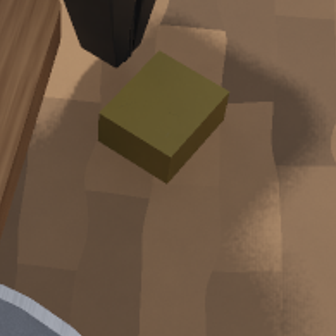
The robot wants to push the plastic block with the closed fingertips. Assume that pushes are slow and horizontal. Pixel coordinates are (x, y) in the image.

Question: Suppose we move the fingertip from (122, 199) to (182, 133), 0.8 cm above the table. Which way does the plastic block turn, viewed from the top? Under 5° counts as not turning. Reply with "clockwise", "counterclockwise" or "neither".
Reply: counterclockwise
